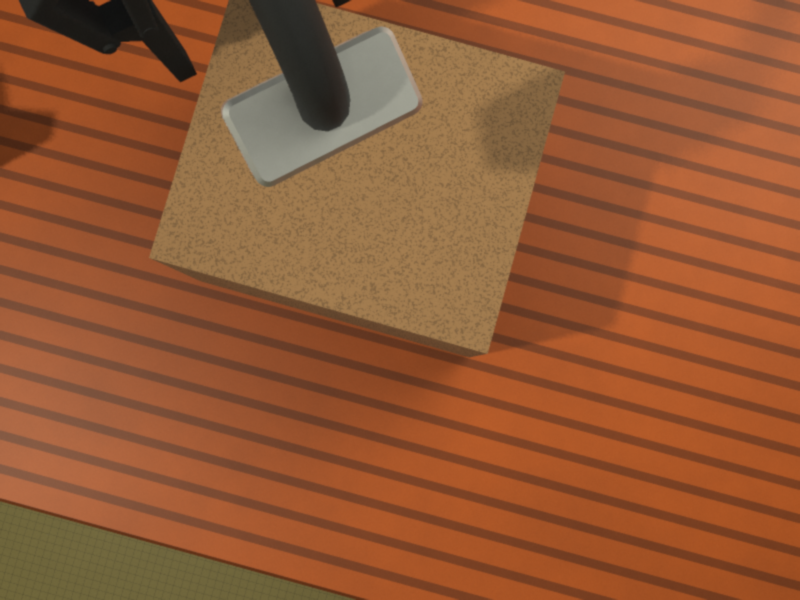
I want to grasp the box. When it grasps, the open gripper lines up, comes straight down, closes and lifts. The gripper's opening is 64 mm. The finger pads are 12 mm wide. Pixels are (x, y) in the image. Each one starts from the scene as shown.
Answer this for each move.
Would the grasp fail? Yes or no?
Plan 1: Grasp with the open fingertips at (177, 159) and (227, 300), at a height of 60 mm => Yes
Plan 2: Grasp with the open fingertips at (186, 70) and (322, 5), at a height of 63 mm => Yes
